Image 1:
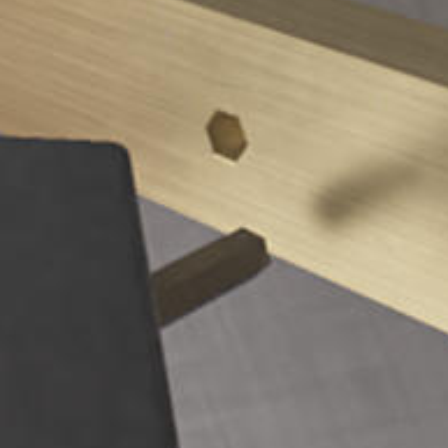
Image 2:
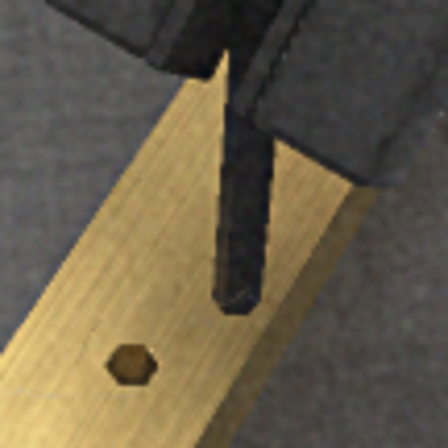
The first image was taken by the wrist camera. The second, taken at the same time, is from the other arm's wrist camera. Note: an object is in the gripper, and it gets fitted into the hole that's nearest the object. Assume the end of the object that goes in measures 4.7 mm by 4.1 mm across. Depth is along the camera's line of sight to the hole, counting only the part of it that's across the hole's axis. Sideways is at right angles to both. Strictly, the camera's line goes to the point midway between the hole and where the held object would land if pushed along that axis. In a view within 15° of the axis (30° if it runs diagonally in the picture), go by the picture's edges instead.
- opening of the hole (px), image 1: (225, 136)
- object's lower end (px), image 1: (250, 251)
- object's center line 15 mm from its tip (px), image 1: (157, 300)
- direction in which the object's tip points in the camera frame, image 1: [0.64, -0.15, 0.75]
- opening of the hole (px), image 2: (132, 364)
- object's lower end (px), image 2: (236, 301)
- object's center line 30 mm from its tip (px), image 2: (257, 46)
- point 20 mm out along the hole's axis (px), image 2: (134, 239)
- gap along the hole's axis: 5.3 mm
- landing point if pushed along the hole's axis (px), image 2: (233, 333)
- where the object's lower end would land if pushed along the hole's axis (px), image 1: (287, 234)

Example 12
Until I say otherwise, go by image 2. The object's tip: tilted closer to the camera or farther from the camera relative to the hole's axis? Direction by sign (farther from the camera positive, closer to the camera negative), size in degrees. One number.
-10

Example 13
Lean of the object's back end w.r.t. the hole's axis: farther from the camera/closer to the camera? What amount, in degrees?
farther, 10°

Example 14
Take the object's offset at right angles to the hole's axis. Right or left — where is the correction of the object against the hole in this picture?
Left

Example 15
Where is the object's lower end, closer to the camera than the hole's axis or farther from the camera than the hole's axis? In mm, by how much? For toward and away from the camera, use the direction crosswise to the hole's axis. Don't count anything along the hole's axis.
farther, 4.3 mm

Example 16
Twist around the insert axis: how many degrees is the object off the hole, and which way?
7°, clockwise

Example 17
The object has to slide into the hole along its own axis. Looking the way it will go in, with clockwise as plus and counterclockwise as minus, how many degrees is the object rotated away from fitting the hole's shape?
+7°
